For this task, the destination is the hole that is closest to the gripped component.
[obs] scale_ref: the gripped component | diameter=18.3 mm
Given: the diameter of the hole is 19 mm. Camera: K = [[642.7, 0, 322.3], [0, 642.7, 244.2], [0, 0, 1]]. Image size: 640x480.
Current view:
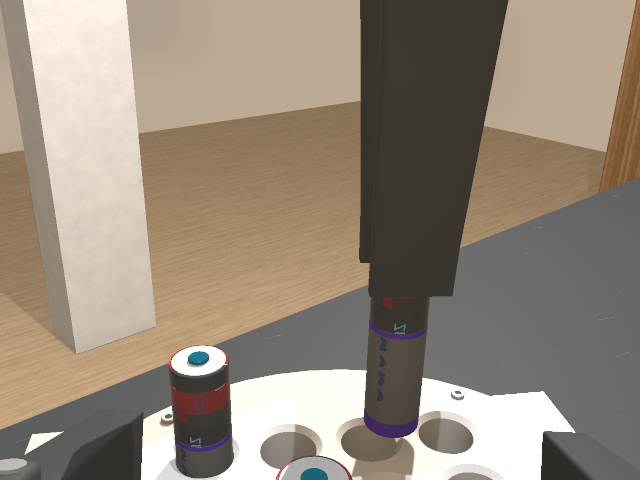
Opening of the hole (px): (368,438)
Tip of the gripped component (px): (390,420)
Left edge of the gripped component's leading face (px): (363,418)
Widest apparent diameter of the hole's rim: 56 px
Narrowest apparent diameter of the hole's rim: 37 px
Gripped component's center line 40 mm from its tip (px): (398,317)
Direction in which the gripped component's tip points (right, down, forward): [-0.02, 0.92, 0.40]
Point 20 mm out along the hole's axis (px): (371,389)
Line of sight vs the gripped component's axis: 52°
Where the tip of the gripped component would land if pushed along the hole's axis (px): (389,437)
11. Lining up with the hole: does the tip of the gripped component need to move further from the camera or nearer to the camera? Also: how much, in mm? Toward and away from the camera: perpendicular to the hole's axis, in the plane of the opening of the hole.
Nearer, 1.5 mm
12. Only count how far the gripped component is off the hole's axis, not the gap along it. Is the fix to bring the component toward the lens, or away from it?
Toward the lens, 1.5 mm.
